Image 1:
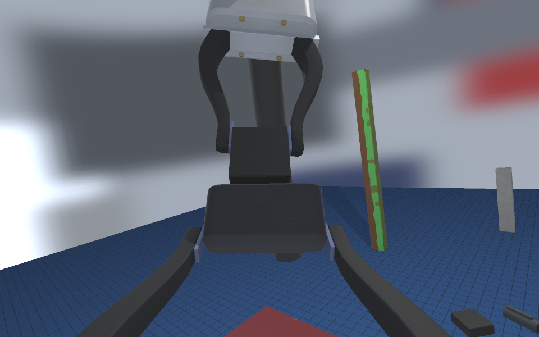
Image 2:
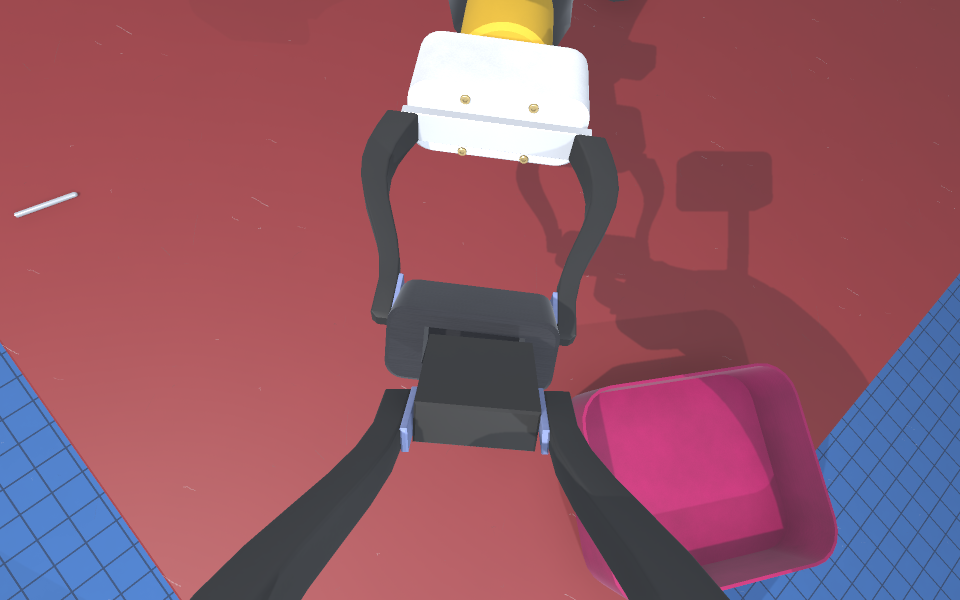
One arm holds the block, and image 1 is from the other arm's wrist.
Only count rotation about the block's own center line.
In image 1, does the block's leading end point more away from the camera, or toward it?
toward
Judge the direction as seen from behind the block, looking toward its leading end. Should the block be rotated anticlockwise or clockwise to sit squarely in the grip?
anticlockwise
